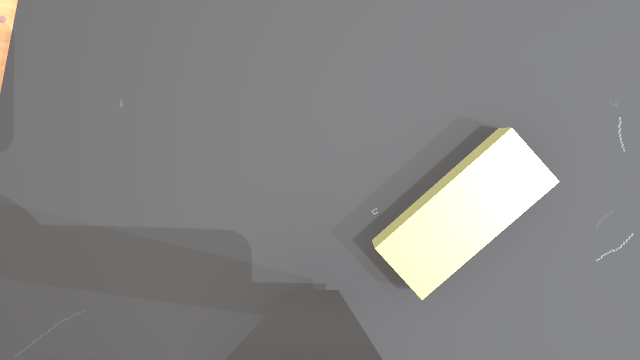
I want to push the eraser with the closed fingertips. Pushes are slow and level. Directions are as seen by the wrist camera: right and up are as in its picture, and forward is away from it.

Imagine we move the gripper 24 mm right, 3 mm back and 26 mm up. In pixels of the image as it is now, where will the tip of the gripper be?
[397, 220]

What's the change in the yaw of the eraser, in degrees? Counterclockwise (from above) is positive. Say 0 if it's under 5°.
-16
